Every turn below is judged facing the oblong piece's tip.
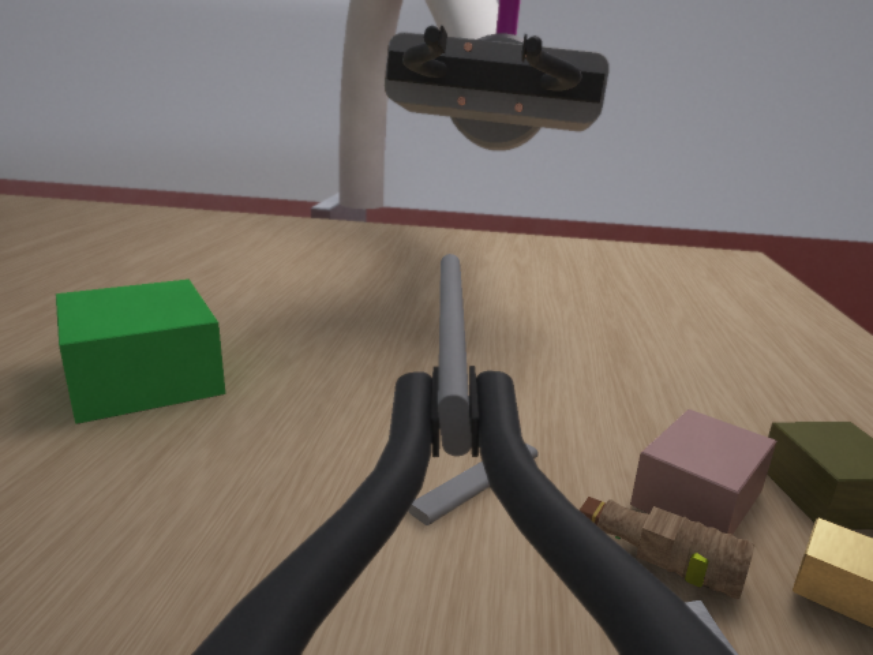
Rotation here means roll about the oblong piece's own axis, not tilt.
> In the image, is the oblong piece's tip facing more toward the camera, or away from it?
Away
